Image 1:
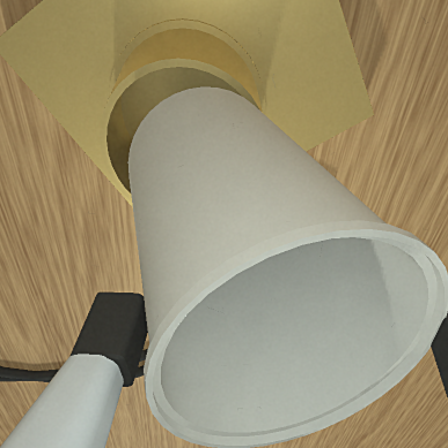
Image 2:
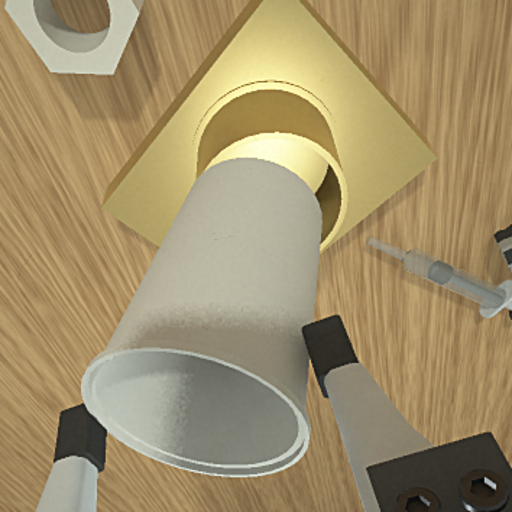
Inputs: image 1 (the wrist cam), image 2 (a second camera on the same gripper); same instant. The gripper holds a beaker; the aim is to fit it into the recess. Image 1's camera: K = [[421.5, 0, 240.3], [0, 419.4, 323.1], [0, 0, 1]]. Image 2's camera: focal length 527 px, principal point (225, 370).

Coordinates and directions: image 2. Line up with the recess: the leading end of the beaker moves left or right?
right
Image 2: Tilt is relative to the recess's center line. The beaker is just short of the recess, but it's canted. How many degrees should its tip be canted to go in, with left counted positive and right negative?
+13°
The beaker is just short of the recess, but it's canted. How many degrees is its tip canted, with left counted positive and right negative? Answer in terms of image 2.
-13°
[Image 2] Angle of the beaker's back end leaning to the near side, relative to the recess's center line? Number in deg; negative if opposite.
-3
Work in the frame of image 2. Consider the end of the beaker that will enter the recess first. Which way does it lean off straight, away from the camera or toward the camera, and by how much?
Toward the camera, 3°
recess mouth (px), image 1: (185, 152)
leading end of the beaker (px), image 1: (204, 168)
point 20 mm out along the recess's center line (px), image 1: (183, 189)
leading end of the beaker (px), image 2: (253, 220)
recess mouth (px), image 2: (270, 208)
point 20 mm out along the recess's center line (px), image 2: (274, 248)
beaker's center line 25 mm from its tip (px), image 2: (235, 278)
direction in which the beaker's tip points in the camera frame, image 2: [0.22, -0.79, 0.58]
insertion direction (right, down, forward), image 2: [0.00, -0.75, 0.66]
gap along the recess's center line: 6.0 mm
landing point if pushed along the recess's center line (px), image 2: (252, 209)
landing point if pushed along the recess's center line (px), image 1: (204, 158)
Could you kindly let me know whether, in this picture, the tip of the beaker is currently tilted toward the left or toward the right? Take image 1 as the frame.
The tip is tilted toward the left.
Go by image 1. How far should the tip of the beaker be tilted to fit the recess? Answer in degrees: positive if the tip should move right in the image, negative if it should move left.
+13°
